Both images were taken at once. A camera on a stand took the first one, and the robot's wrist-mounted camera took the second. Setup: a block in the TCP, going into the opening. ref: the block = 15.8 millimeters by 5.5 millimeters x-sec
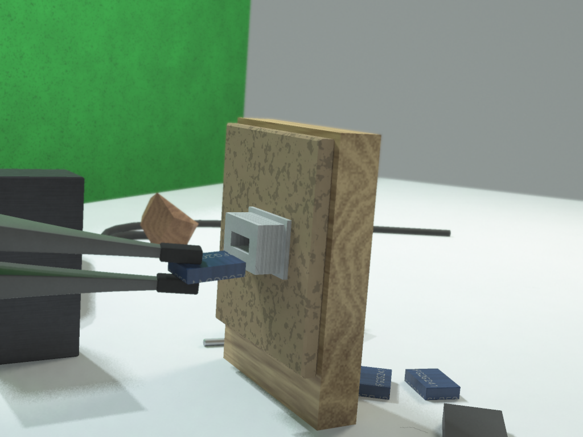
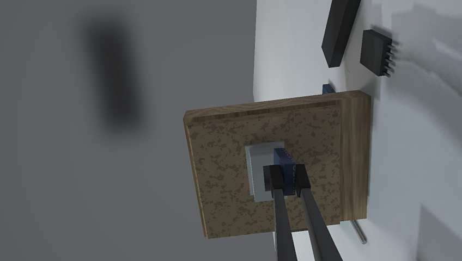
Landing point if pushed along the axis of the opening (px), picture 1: [254, 262]
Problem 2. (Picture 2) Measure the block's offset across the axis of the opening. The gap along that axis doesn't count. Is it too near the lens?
Yes
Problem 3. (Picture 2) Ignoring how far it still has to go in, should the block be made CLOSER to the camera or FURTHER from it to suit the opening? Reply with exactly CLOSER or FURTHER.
FURTHER
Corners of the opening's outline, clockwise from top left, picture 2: [262, 166], [273, 164], [275, 190], [265, 191]
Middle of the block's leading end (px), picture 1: [235, 263]
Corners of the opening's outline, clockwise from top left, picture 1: [231, 230], [249, 238], [248, 254], [230, 246]
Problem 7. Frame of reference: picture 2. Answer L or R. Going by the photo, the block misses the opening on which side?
R
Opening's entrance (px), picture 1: [239, 242]
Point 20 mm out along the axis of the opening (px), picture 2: [275, 197]
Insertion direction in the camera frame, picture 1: [0.87, -0.01, 0.49]
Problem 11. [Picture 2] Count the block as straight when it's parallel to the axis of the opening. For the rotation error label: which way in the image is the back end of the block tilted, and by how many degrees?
Right, 4°
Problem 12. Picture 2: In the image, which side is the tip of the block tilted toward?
Left
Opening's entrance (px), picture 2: [269, 178]
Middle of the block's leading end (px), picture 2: [278, 162]
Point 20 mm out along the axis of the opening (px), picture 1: [191, 244]
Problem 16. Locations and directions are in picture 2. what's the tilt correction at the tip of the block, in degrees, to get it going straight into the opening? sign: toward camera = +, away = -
+5°
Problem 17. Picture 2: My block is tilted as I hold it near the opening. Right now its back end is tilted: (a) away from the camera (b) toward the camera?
b
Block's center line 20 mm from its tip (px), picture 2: [287, 176]
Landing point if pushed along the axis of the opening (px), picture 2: [276, 156]
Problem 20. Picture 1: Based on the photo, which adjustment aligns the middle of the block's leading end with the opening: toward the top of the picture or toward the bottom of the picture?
Up
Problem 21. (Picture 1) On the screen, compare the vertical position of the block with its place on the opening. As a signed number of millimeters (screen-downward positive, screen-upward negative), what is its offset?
+8 mm
